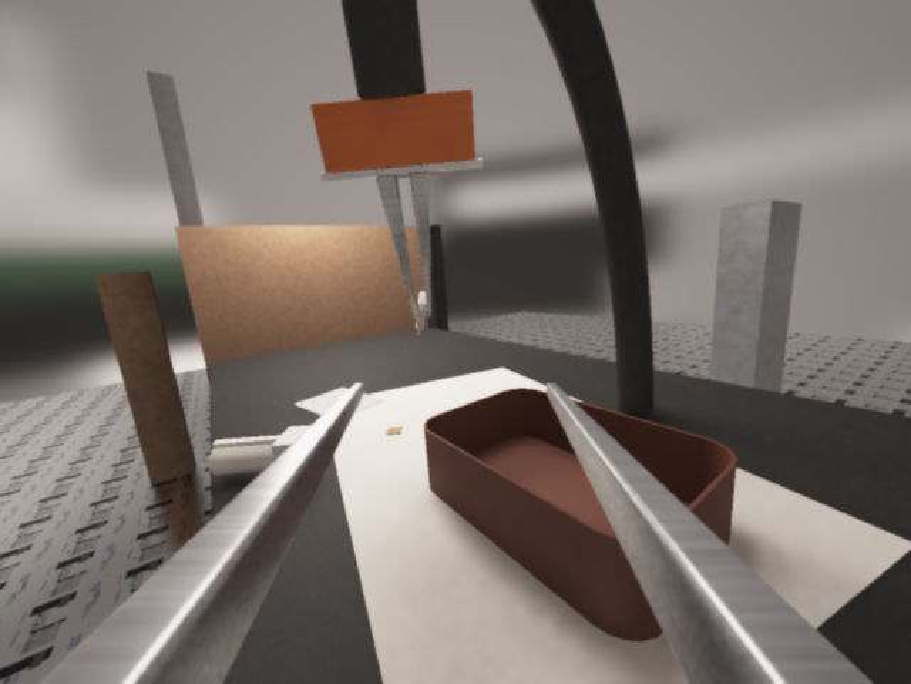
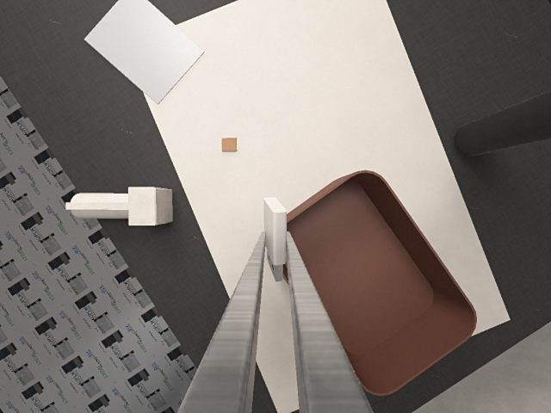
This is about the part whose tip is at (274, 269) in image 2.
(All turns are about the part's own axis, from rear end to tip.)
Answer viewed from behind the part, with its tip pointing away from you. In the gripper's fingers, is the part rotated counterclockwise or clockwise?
counterclockwise
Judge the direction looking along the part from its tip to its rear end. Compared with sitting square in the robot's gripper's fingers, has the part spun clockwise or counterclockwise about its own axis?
clockwise
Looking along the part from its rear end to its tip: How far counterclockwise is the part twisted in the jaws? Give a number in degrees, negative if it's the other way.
14.2
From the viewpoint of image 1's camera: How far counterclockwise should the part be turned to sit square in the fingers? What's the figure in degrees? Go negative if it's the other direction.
14.2
